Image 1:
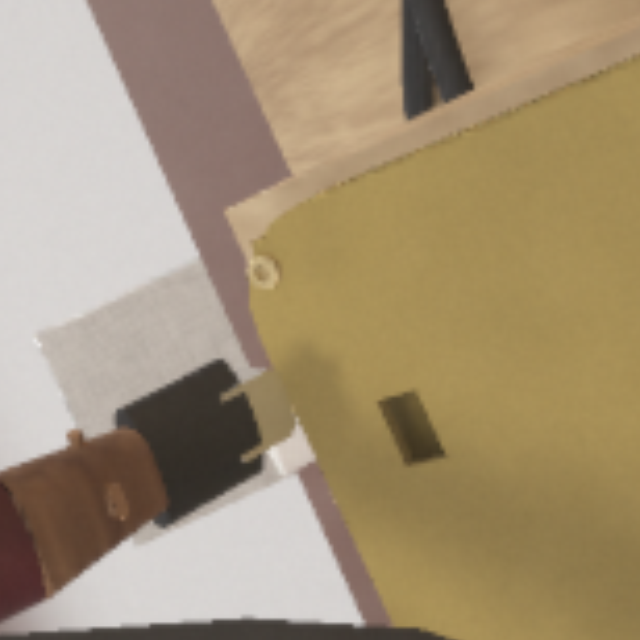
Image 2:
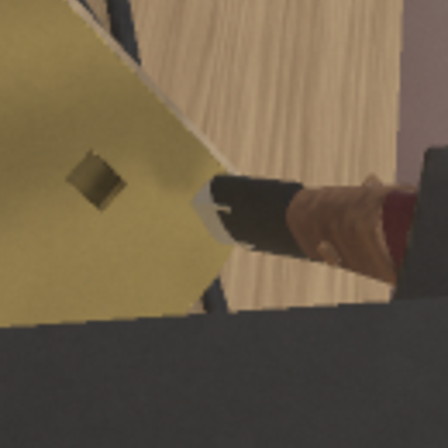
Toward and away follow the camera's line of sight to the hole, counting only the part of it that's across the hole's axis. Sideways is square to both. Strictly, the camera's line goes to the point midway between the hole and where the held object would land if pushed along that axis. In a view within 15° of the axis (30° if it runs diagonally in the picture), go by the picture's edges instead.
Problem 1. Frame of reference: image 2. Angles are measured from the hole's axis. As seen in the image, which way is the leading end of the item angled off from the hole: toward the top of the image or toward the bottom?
bottom

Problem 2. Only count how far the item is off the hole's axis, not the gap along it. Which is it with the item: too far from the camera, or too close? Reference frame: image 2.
Too far from the camera, 11 mm.

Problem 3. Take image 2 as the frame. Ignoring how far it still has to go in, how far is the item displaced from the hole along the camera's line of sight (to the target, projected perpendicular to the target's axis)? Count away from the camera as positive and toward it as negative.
+11 mm

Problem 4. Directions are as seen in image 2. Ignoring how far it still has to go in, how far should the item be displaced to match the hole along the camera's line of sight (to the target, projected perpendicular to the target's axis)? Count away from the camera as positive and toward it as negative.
-11 mm

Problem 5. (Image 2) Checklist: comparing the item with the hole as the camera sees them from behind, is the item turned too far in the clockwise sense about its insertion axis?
Yes

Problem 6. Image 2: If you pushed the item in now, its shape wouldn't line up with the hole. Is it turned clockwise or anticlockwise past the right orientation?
It's turned clockwise past it.

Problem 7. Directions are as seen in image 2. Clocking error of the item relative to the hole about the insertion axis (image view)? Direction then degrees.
CW 11 deg

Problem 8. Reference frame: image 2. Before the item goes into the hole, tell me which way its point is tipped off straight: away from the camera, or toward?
Toward

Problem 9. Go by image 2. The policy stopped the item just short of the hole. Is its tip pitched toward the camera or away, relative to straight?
Its tip is pitched toward the camera.
